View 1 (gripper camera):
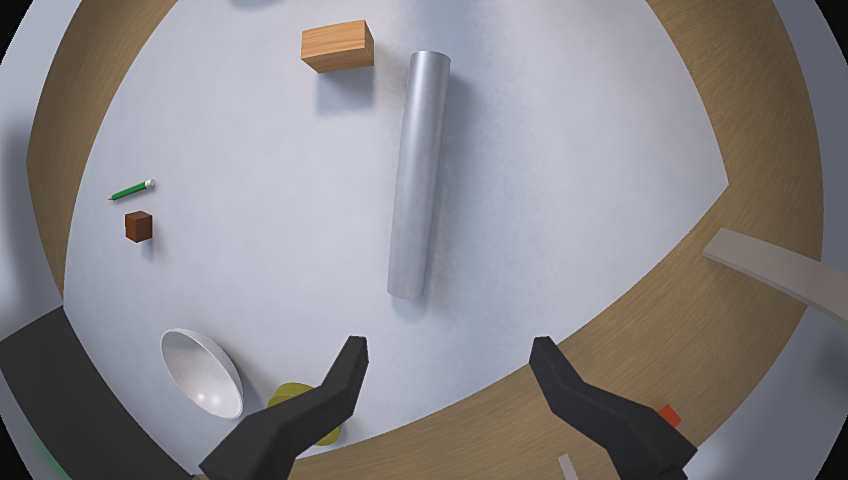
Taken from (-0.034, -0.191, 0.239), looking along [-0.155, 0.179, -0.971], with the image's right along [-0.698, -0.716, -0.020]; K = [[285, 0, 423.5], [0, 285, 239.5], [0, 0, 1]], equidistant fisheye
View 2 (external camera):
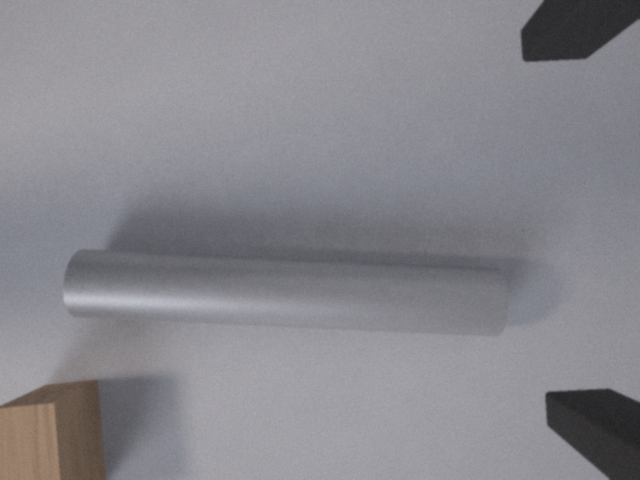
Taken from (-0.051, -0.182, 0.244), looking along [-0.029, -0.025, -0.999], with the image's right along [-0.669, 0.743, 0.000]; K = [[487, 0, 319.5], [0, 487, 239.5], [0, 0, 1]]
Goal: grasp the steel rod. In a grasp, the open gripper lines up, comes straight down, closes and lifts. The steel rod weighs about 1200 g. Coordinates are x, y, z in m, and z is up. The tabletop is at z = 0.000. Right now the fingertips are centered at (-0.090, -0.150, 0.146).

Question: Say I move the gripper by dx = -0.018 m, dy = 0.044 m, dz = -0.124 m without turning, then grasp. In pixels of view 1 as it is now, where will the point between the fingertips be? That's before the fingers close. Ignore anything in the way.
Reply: (417, 308)

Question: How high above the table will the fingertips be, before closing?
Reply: 0.022 m

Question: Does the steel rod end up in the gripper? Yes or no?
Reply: No

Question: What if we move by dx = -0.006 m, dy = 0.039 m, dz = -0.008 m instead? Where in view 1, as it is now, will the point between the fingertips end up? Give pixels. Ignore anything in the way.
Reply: (398, 395)

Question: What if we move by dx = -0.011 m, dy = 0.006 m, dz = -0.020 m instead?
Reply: (455, 349)

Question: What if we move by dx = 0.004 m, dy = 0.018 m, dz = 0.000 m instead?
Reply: (412, 372)

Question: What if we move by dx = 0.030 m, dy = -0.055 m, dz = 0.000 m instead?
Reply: (510, 203)

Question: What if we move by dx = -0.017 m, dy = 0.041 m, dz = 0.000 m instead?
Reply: (410, 419)

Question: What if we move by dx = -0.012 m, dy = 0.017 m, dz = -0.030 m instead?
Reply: (439, 351)

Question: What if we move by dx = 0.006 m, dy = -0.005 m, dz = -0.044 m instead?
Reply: (444, 292)

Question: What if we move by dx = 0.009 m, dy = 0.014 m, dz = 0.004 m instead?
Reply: (410, 366)
